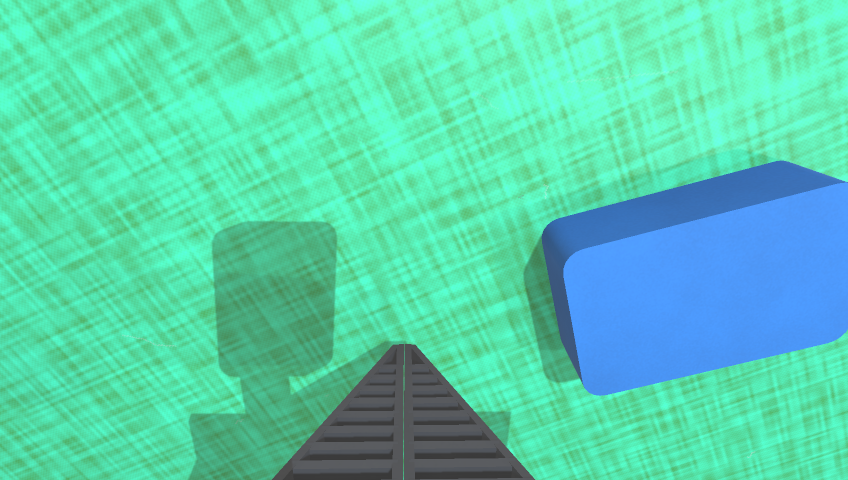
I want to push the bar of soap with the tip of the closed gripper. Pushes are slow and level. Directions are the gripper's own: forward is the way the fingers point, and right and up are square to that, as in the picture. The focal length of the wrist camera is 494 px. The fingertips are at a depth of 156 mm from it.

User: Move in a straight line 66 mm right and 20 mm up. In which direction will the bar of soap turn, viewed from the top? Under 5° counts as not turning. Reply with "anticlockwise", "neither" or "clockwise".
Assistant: neither

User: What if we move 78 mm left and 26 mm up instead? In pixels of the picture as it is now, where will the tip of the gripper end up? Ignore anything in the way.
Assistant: [135, 278]
